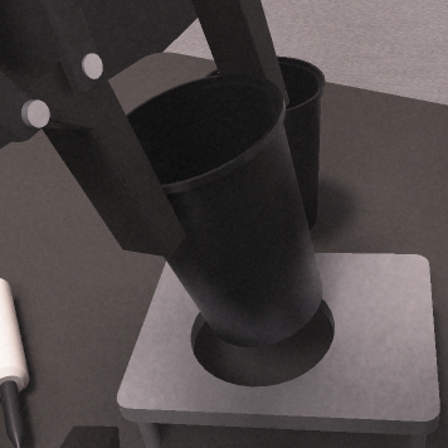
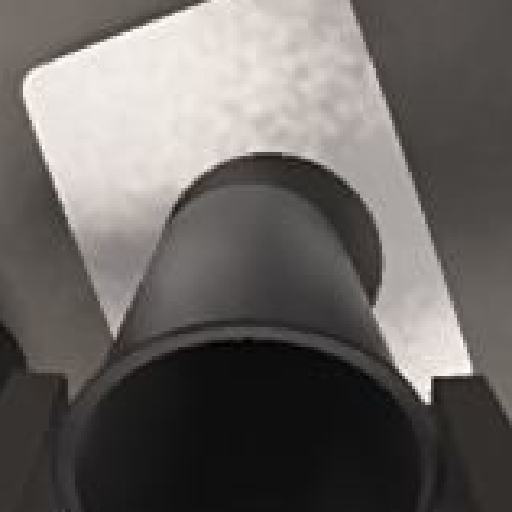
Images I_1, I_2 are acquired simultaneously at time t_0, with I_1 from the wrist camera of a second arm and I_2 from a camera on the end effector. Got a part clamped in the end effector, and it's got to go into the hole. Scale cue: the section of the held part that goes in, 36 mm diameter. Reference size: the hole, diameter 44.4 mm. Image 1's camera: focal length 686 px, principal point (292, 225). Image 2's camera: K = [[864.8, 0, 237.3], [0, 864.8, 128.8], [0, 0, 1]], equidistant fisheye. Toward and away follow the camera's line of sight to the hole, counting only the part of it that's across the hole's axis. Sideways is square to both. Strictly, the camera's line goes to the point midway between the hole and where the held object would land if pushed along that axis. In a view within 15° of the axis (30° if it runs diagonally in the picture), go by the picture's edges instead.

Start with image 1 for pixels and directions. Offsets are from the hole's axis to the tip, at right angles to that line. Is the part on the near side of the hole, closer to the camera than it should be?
No
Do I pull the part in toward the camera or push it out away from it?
Pull it in toward the camera, 2.0 mm.
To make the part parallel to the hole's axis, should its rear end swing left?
No
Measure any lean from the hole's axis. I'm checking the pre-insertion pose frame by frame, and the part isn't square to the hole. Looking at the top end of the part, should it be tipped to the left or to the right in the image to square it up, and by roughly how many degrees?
To the right, about 12°
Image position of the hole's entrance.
(262, 328)
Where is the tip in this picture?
(264, 299)
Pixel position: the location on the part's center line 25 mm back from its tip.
(238, 239)
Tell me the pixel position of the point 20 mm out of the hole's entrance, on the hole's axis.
(255, 281)
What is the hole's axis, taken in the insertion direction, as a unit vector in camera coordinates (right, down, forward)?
[0.07, 0.78, 0.62]
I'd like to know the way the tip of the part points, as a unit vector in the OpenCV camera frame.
[0.27, 0.74, 0.62]
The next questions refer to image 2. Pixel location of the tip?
(250, 275)
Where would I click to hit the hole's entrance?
(269, 264)
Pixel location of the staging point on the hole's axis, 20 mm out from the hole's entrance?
(259, 293)
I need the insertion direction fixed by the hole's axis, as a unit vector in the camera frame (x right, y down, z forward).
[0.13, -0.10, 0.99]
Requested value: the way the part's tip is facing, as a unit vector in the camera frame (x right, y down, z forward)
[0.02, -0.27, 0.96]
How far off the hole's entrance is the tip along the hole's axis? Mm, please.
10.1 mm
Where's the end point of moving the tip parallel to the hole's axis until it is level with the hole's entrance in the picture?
(256, 261)
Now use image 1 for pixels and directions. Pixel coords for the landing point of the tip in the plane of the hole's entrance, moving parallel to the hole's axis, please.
(268, 322)
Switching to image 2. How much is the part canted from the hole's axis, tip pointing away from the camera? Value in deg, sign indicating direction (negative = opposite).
-7
